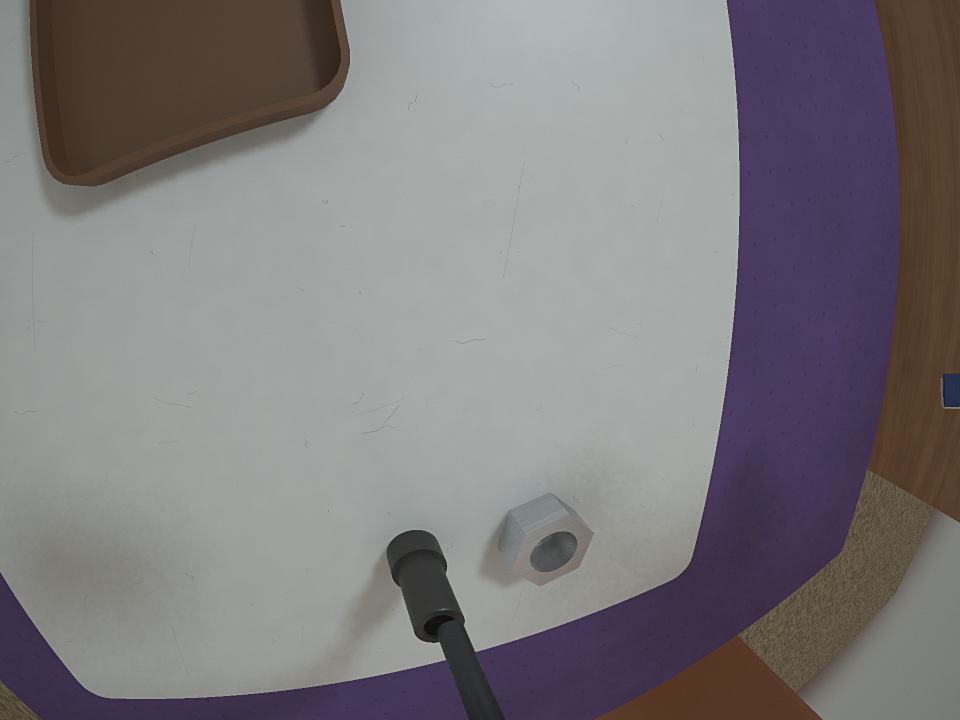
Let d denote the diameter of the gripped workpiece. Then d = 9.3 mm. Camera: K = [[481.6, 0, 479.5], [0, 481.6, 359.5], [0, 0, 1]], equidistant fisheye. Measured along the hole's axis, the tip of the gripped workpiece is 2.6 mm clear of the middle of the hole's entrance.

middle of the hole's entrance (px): (439, 627)
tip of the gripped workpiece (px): (449, 627)
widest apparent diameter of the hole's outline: 32 px
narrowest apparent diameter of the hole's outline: 19 px
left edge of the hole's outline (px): (424, 631)
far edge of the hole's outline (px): (443, 635)
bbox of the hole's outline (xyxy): [424, 616, 455, 637]
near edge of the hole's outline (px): (436, 617)
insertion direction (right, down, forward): [-0.32, -0.29, 0.90]
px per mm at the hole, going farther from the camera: 1.9
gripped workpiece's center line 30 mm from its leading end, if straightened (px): (479, 700)
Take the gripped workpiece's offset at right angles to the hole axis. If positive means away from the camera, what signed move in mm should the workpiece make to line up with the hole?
+1 mm
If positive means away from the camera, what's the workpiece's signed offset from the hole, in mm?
-1 mm
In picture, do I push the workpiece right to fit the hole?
No
